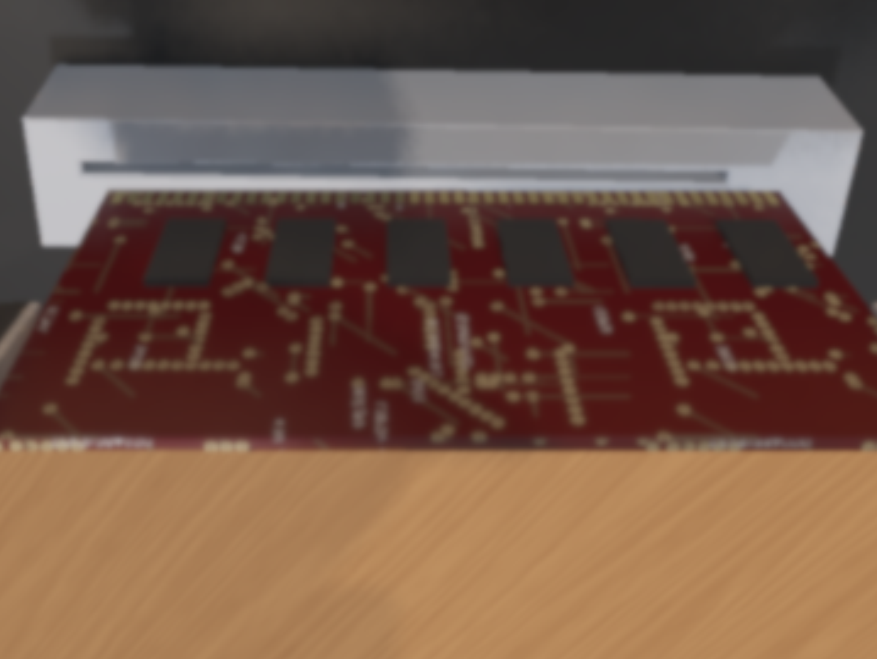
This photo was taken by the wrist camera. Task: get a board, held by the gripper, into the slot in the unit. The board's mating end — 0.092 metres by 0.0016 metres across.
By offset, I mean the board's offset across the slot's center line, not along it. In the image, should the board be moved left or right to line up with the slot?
Left

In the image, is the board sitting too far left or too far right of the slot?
Right

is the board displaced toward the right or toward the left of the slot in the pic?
toward the right

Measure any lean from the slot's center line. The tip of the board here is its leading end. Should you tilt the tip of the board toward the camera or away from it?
toward

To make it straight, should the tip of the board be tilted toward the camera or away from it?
The tip should be tilted 6° toward the camera.
